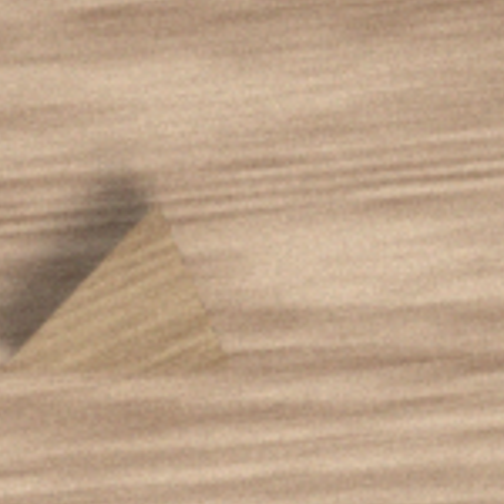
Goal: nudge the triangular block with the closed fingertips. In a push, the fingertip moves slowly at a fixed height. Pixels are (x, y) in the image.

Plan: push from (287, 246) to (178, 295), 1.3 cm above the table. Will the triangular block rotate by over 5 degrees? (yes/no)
no
